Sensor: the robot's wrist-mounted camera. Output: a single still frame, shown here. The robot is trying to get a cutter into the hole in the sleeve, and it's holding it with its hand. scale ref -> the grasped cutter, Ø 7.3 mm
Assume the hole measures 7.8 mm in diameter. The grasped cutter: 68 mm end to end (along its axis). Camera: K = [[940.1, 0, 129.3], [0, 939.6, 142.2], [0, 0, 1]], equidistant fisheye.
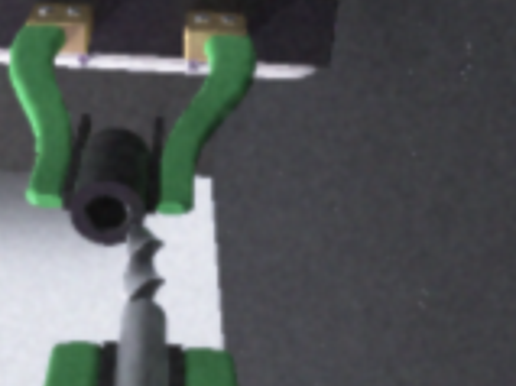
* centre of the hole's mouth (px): (107, 214)
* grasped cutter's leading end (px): (145, 236)
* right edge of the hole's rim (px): (127, 216)
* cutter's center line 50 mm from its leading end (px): (142, 355)
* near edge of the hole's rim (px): (109, 197)
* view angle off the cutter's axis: 20°
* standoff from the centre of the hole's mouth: 0.25 cm
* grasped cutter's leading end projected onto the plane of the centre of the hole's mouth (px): (146, 229)

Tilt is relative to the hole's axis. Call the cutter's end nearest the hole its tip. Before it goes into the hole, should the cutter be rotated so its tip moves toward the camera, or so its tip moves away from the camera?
It should be rotated so its tip moves toward the camera.

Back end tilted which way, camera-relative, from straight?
Toward the camera.

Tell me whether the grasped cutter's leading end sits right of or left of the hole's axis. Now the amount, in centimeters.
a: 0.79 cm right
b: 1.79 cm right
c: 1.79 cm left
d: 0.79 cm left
a

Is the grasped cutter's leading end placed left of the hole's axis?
no
